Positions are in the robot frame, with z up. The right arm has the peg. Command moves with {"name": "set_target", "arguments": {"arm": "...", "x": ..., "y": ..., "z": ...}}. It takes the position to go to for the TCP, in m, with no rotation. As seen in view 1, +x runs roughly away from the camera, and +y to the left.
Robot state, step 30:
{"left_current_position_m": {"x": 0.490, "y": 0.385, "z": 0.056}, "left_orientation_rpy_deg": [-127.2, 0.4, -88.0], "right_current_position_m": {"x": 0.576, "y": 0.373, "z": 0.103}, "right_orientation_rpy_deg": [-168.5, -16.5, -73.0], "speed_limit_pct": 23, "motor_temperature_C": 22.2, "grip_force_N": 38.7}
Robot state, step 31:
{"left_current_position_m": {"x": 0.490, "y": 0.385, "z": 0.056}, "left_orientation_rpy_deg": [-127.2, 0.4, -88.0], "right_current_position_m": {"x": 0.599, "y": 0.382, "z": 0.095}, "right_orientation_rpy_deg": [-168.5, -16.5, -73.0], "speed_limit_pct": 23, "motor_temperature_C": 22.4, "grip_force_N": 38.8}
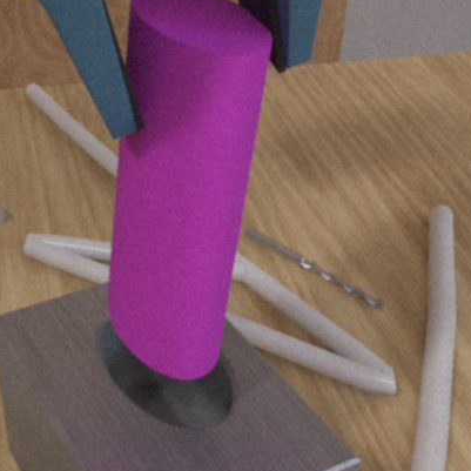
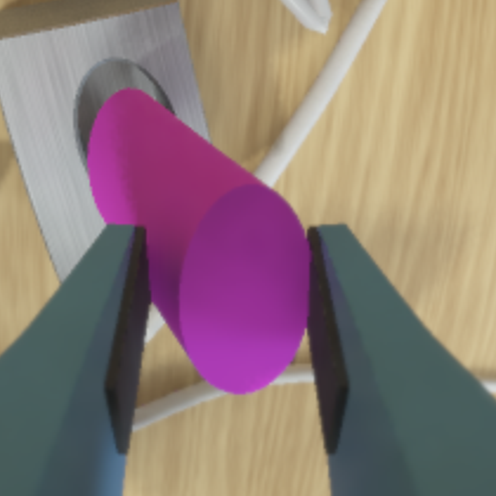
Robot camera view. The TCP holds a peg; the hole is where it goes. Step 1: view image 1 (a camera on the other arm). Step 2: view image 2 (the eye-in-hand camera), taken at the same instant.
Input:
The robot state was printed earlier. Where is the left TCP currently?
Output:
{"x": 0.490, "y": 0.385, "z": 0.056}
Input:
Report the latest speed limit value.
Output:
23%
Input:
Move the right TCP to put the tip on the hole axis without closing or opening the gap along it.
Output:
{"name": "set_target", "arguments": {"arm": "right", "x": 0.601, "y": 0.382, "z": 0.095}}
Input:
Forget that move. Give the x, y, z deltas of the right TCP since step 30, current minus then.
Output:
{"x": 0.023, "y": 0.009, "z": -0.008}
